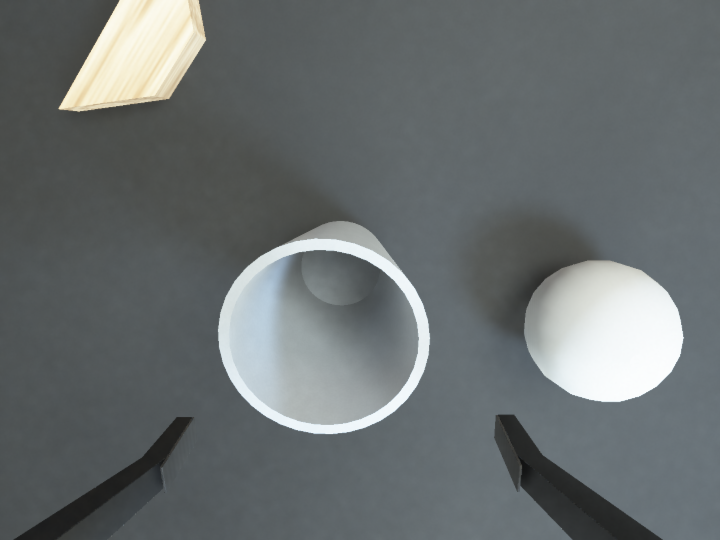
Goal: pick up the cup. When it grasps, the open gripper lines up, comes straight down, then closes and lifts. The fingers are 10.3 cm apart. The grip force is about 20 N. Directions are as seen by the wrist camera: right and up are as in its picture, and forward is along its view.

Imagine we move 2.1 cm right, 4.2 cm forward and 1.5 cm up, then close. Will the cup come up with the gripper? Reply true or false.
false

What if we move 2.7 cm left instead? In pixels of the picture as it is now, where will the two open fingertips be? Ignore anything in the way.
[117, 428] and [415, 426]

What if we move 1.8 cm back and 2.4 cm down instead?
[175, 524] and [512, 524]

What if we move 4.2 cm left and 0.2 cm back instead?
[71, 430] and [372, 428]

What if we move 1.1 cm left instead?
[165, 428] and [463, 426]
